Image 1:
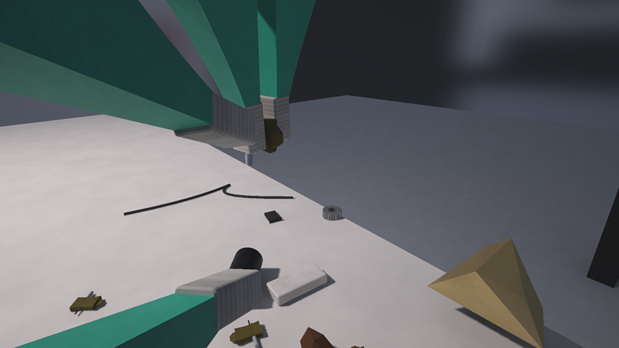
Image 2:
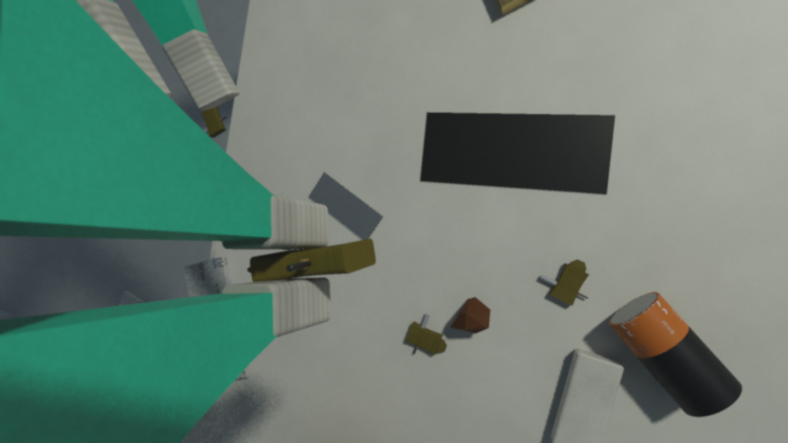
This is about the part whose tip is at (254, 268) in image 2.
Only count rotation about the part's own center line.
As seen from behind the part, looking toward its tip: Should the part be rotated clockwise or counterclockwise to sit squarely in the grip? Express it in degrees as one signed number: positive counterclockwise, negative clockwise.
-6
